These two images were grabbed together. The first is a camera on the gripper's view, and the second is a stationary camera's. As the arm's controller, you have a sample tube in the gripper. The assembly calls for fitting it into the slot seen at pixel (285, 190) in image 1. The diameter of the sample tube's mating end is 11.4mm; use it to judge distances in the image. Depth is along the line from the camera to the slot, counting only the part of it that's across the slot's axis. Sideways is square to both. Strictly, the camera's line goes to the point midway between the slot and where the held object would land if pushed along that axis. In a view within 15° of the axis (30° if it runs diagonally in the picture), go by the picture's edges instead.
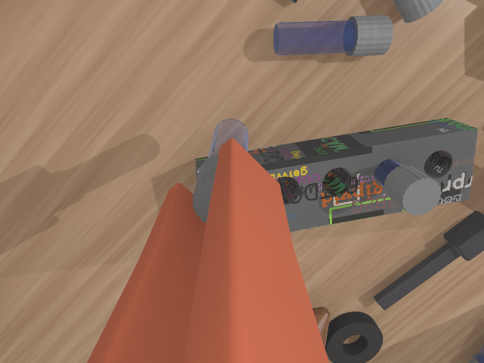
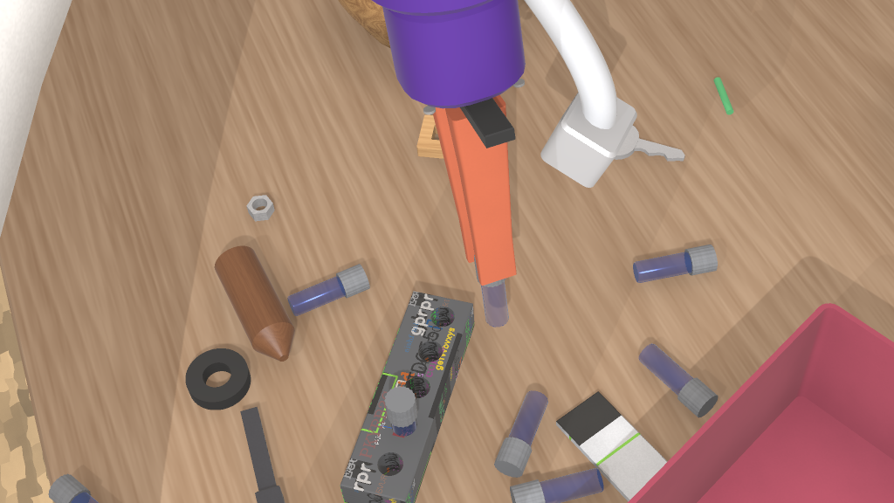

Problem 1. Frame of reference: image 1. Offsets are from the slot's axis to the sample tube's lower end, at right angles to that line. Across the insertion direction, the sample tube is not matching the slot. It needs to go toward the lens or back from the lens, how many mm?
Back from the lens, 34.1 mm.
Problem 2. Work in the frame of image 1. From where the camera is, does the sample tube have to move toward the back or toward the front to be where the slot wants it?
back
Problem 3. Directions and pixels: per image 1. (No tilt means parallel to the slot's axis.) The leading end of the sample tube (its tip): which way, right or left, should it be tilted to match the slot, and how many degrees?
Left, 11.5°
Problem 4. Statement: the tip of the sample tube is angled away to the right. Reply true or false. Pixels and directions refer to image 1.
true
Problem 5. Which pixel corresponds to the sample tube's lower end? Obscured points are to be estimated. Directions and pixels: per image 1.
(231, 134)
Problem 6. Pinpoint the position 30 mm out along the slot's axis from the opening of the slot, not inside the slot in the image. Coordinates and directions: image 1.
(307, 227)
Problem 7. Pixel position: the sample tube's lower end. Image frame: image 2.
(497, 319)
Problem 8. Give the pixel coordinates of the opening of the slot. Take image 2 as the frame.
(430, 351)
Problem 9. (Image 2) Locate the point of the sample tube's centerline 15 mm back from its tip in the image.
(494, 297)
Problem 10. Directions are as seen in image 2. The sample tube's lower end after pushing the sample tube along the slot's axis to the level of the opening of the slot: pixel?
(498, 332)
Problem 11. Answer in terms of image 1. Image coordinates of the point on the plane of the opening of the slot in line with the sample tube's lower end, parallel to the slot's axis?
(227, 125)
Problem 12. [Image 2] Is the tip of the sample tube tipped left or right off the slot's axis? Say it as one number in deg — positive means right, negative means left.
3.0
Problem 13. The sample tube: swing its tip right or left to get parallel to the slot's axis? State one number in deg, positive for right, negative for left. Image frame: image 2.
-3.0
